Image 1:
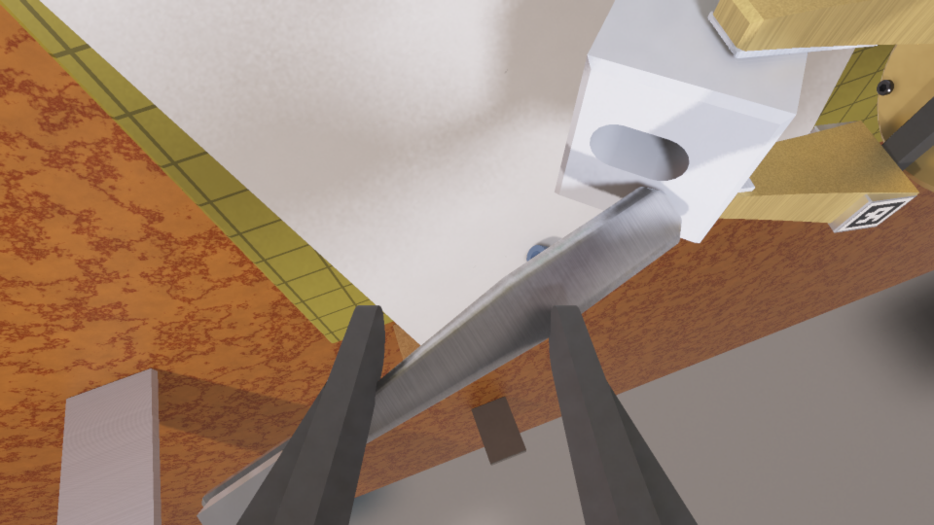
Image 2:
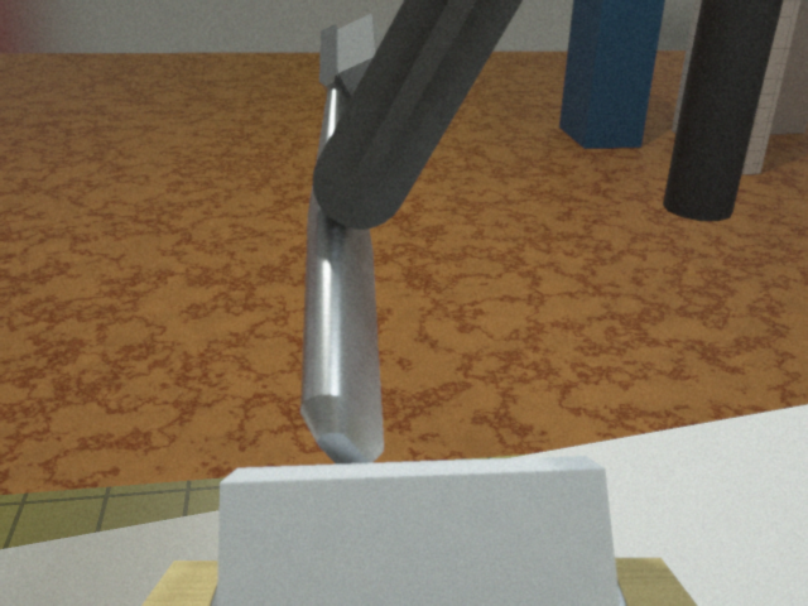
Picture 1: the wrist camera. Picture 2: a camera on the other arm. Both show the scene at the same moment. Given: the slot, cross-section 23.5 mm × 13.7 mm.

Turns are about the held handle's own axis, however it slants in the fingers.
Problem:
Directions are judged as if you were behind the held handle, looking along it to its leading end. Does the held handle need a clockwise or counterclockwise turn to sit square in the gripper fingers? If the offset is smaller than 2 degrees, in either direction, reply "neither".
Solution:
counterclockwise

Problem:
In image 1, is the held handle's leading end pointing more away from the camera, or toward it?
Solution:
away
